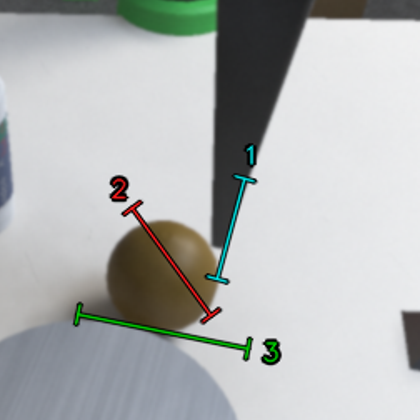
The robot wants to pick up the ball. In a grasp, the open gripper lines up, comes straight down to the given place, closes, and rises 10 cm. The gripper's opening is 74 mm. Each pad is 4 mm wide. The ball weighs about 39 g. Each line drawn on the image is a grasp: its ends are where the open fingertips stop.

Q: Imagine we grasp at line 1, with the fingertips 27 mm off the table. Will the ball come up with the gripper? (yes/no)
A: no
